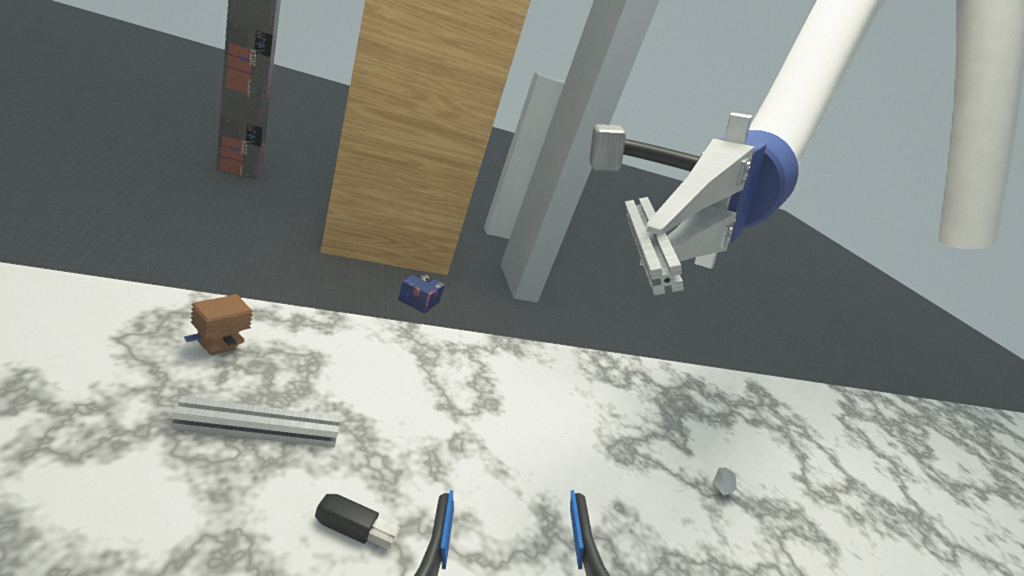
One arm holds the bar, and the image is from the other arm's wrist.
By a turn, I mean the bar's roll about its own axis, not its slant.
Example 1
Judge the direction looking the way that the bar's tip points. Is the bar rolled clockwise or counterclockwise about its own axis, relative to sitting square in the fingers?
clockwise

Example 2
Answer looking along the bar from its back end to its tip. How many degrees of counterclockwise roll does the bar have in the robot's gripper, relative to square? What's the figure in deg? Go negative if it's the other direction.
-17

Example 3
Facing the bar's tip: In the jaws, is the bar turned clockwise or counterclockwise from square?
counterclockwise

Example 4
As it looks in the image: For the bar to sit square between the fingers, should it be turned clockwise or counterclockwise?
clockwise
